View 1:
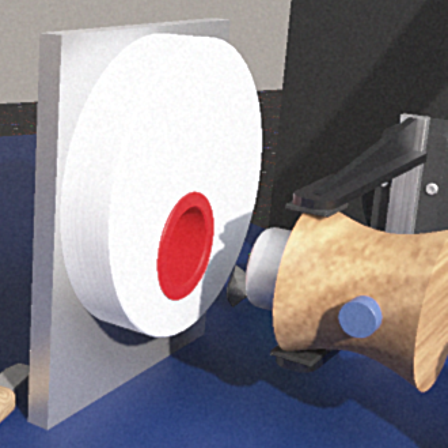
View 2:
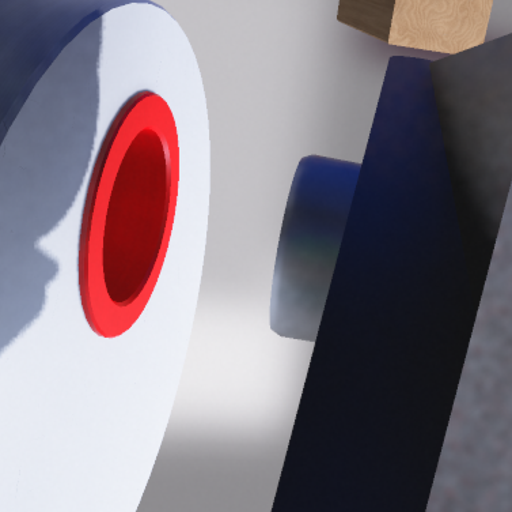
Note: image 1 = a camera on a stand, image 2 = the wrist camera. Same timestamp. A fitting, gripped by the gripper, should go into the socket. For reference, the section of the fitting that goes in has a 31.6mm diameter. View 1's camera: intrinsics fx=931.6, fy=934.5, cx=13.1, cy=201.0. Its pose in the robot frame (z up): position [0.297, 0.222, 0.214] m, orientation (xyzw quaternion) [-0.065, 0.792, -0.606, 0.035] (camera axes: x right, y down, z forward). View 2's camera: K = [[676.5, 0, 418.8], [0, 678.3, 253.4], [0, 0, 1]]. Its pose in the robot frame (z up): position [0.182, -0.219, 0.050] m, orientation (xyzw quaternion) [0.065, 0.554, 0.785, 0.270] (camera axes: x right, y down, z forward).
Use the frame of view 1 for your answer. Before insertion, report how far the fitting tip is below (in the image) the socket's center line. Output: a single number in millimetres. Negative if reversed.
0.6

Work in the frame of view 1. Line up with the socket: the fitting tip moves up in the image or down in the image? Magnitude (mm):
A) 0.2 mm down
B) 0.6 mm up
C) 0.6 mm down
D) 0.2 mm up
B

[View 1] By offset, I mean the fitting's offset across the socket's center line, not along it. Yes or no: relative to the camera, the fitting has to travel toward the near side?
Yes
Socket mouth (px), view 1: [188, 246]
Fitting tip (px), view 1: [263, 266]
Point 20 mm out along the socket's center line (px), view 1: [234, 257]
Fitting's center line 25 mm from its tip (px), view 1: [325, 281]
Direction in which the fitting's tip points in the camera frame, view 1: [-0.77, -0.19, 0.61]
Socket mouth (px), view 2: [140, 216]
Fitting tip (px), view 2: [288, 243]
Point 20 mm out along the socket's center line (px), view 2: [250, 236]
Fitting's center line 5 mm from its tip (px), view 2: [317, 248]
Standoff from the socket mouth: 28.2 mm
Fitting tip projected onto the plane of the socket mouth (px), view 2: [122, 213]
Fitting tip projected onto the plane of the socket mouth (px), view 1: [198, 250]

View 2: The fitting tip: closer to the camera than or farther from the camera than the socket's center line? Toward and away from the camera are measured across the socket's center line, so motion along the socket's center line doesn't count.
Closer

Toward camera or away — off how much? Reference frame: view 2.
9.9 mm toward the camera.
